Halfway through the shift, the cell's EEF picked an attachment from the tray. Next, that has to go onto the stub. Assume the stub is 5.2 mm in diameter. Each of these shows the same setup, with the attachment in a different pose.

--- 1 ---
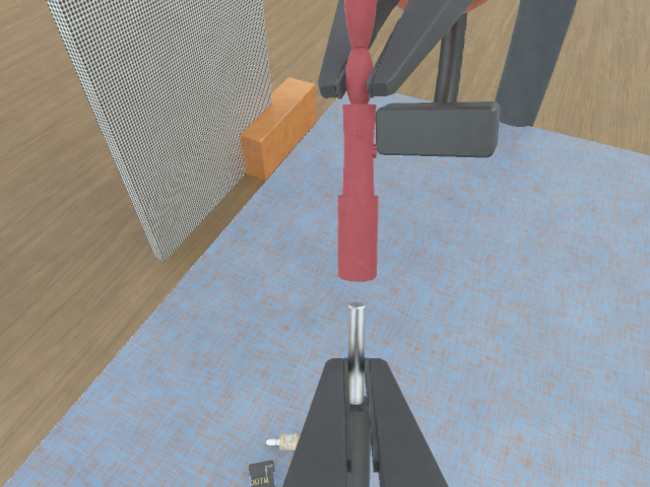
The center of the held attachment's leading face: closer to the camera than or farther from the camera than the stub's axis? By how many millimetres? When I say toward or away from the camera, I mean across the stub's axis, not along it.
0 mm

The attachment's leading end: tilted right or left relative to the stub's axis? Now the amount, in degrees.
0°

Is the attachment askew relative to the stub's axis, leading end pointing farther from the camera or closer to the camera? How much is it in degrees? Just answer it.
0°
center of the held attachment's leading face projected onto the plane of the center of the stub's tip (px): [356, 304]

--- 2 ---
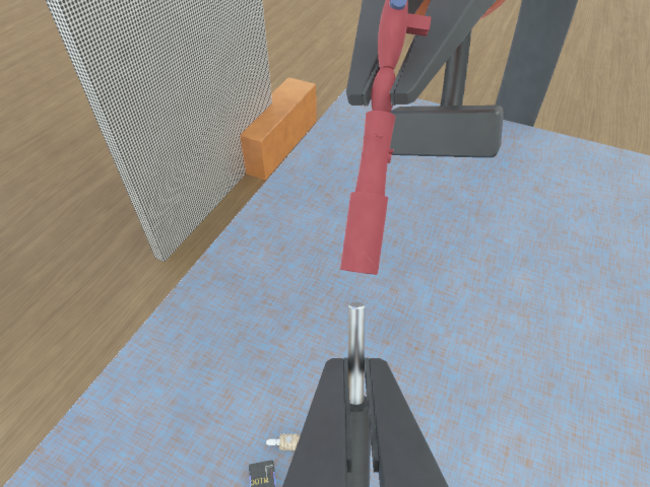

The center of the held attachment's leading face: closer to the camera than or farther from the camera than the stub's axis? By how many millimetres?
farther, 4 mm

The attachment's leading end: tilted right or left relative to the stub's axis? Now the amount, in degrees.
left, 7°

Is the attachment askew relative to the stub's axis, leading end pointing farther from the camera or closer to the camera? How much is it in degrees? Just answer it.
closer, 15°
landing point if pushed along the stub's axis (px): [358, 300]

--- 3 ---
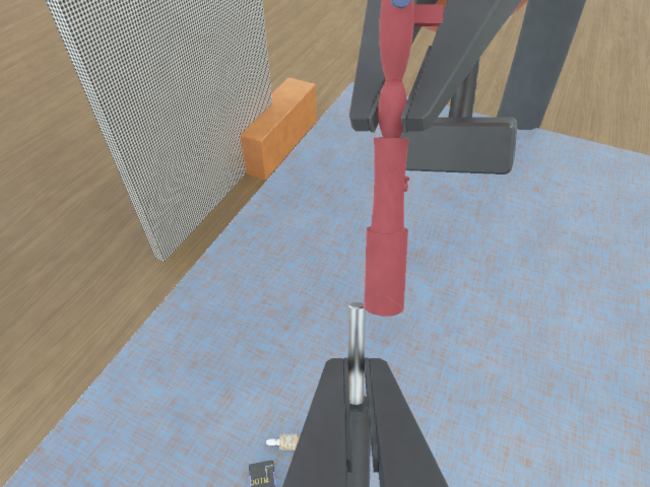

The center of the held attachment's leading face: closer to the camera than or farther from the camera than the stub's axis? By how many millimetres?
closer, 3 mm

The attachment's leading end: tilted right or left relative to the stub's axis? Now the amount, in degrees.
left, 1°

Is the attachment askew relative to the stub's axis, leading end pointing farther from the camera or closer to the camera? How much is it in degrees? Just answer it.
farther, 2°
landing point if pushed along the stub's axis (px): [383, 309]

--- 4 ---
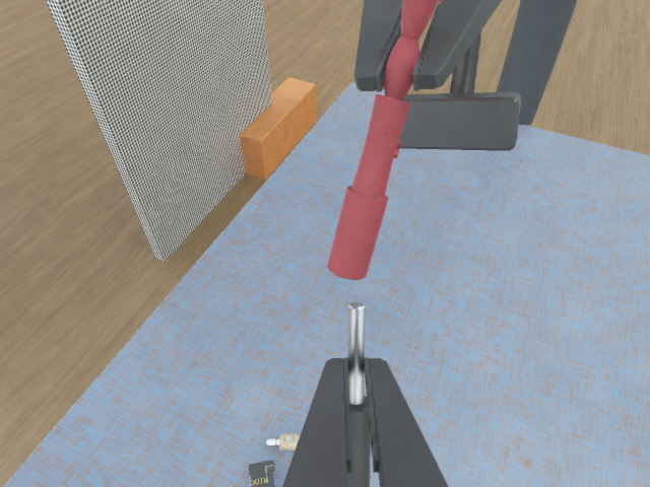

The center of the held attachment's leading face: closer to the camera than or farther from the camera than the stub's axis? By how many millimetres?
closer, 4 mm

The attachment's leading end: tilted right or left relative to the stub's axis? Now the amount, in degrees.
left, 14°

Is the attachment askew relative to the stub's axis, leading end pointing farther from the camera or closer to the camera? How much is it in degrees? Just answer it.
farther, 6°
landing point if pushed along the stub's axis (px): [346, 309]

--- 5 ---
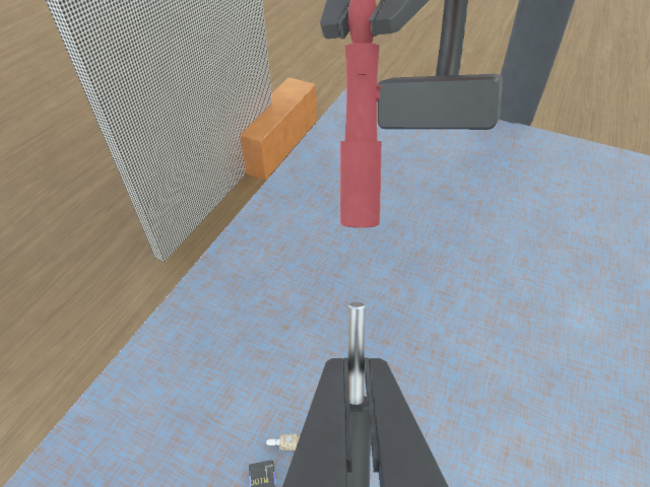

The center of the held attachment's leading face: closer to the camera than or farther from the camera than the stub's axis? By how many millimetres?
farther, 2 mm

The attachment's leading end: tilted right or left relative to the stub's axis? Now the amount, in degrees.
0°

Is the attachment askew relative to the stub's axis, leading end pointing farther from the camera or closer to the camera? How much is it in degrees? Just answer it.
0°
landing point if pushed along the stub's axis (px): [358, 302]

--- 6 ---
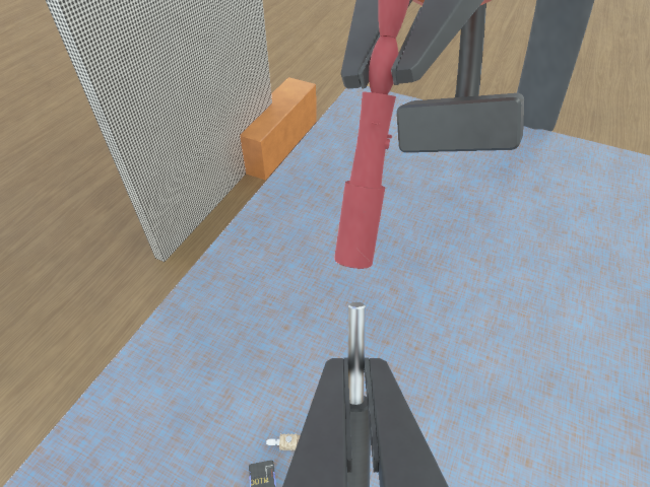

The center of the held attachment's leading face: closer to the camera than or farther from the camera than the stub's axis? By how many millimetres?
farther, 3 mm

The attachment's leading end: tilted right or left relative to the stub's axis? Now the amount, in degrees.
left, 8°

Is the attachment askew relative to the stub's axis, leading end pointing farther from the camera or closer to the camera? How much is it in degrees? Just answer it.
farther, 3°
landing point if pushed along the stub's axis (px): [352, 300]
